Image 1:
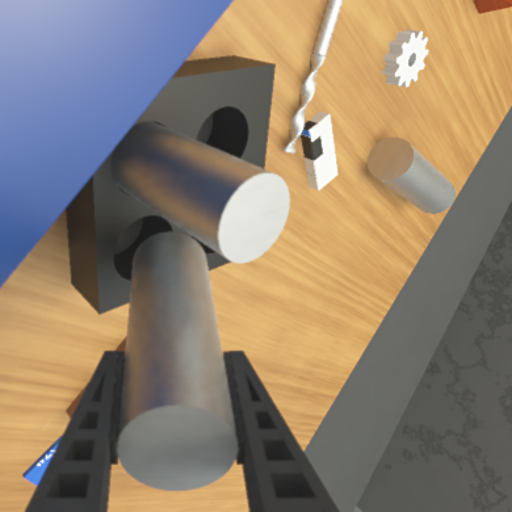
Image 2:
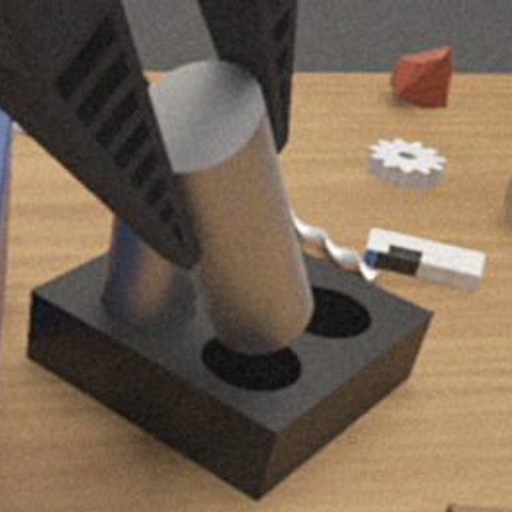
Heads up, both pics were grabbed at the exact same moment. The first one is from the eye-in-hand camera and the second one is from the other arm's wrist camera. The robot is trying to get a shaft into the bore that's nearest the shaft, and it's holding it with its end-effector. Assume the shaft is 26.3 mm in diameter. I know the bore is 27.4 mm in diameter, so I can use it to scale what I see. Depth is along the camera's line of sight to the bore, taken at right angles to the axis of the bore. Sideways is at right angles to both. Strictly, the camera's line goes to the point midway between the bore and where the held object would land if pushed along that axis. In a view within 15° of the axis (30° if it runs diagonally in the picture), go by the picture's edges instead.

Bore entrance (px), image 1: [144, 248]
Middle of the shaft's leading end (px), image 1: [169, 264]
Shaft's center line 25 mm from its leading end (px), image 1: [171, 307]
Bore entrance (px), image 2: [251, 360]
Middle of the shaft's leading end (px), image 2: [260, 308]
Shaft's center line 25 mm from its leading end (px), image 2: [242, 257]
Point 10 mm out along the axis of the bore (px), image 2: [259, 329]
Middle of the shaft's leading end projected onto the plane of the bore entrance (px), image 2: [248, 358]
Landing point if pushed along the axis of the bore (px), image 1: [145, 245]
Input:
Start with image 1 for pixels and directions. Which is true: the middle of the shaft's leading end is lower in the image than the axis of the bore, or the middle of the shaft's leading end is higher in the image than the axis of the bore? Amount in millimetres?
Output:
1 mm higher
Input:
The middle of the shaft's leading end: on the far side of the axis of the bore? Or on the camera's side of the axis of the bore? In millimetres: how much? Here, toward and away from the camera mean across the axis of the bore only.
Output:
1 mm to the camera's side
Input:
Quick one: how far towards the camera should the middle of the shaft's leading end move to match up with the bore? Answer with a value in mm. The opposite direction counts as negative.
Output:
-1
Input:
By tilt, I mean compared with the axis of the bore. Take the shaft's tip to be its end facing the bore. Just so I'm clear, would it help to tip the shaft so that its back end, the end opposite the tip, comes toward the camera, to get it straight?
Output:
No
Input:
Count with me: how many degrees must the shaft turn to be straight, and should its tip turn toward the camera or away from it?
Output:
25.9 degrees, toward the camera.
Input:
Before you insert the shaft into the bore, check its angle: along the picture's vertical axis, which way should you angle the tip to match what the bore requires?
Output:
Down
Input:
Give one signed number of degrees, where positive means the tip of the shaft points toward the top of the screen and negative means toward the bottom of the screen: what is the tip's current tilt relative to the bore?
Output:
23.9
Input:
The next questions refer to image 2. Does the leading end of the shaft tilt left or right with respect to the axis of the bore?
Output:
Right
